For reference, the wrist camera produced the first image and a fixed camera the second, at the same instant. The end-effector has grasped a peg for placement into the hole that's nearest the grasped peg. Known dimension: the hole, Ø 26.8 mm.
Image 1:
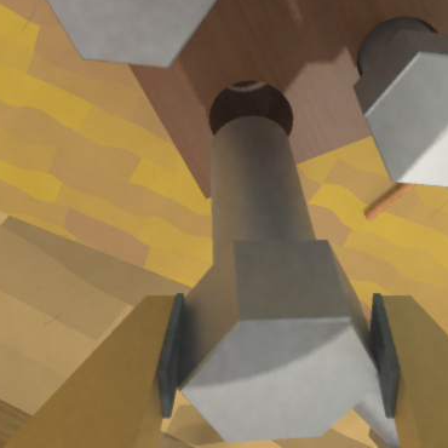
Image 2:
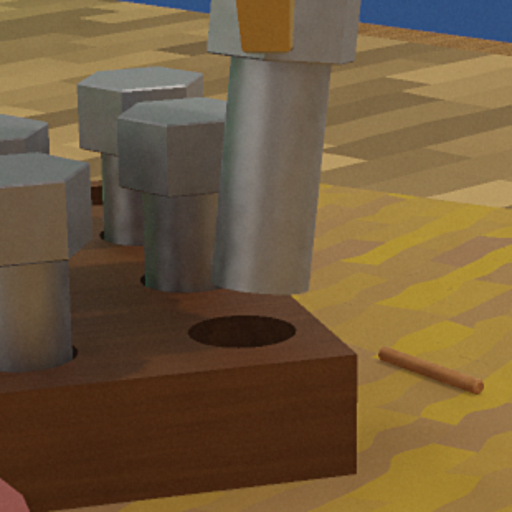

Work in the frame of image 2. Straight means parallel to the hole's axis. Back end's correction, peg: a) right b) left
b

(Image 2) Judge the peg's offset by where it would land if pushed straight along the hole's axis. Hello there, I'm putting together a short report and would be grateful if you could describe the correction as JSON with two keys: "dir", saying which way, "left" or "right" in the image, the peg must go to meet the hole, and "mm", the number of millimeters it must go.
{"dir": "left", "mm": 5}

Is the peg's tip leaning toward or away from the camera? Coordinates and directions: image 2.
It's leaning toward the camera.
